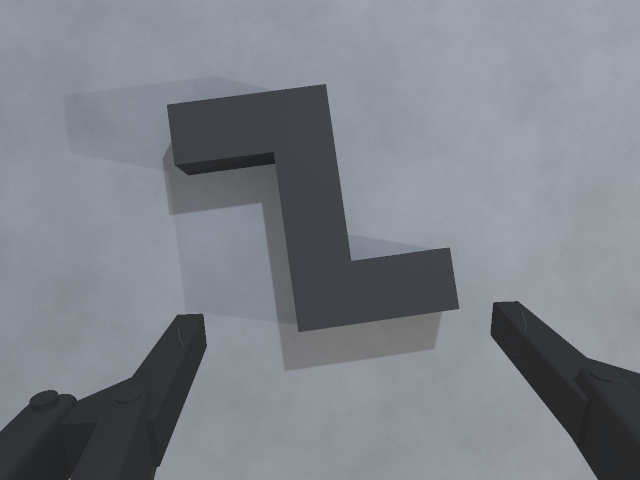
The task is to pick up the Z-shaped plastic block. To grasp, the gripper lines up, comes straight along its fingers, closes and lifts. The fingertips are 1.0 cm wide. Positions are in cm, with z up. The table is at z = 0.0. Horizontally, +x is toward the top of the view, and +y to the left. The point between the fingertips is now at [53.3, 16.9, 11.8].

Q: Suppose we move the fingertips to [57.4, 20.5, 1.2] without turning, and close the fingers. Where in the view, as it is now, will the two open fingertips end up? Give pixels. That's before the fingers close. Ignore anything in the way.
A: [182, 217] and [336, 212]

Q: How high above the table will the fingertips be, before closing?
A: 1.2 cm

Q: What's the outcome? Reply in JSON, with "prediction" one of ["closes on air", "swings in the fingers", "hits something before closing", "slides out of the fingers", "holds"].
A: {"prediction": "hits something before closing"}

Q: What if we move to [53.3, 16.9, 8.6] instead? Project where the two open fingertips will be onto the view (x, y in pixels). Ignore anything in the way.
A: [226, 317] and [455, 308]

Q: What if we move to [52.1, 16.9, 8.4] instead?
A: [227, 354] and [453, 344]

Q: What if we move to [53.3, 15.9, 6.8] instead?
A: [261, 311] and [465, 303]

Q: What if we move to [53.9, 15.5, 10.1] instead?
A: [265, 303] and [516, 293]

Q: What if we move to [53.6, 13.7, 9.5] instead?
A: [324, 312] and [563, 303]

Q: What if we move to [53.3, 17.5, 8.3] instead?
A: [210, 316] and [434, 307]

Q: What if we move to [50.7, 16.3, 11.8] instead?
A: [227, 431] and [516, 418]
